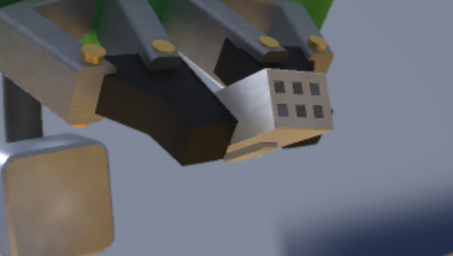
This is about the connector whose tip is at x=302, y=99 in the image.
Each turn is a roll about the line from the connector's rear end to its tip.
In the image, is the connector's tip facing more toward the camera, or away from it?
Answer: Toward
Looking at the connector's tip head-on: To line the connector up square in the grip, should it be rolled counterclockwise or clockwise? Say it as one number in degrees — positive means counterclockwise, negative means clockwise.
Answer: 7
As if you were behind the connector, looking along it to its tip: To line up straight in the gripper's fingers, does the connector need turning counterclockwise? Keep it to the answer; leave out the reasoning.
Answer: No
